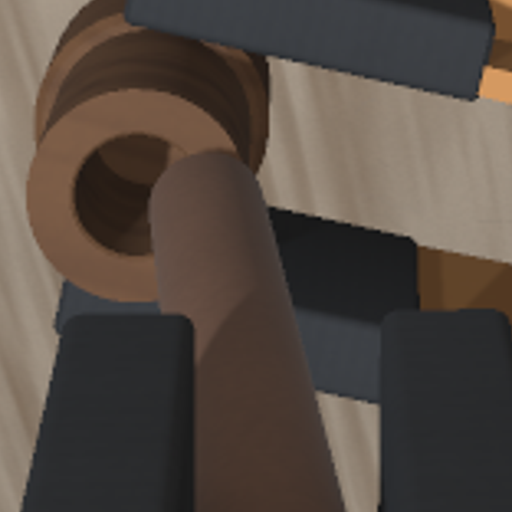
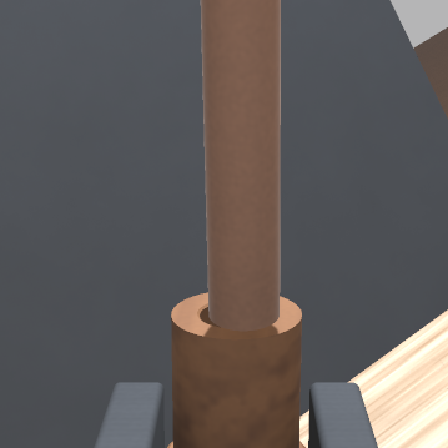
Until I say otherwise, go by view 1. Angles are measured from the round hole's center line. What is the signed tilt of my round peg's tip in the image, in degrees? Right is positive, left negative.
-6°
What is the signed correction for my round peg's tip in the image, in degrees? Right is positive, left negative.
6°
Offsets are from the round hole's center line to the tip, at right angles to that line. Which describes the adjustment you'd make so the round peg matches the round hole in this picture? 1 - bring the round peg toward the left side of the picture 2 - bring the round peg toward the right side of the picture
1
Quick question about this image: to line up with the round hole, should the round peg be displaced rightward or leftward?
It should be displaced leftward.
